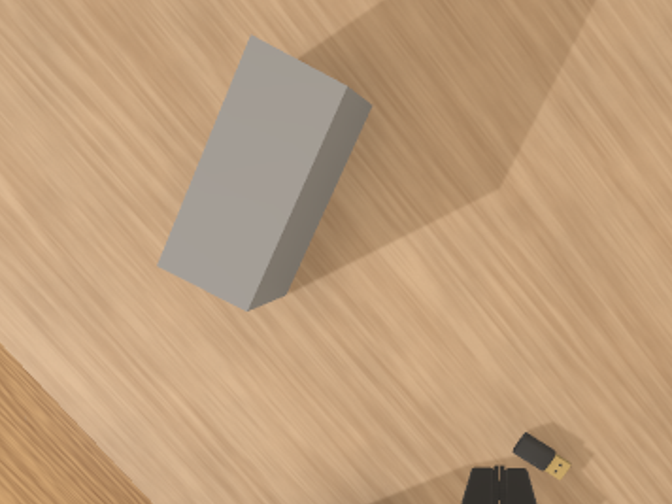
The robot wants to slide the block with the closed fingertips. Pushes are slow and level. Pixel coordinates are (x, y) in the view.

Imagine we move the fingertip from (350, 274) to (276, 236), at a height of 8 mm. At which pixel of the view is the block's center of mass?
(270, 181)

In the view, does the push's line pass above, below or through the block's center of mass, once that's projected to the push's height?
Below it

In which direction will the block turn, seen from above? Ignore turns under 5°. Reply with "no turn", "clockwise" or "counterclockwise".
clockwise
